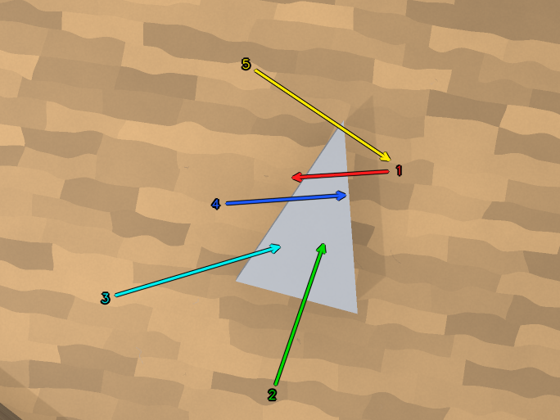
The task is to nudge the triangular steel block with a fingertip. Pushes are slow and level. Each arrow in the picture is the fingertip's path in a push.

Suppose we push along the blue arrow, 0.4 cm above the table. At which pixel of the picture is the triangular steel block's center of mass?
(309, 238)

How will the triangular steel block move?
It slides, and turns clockwise by about 40° (seen from above).
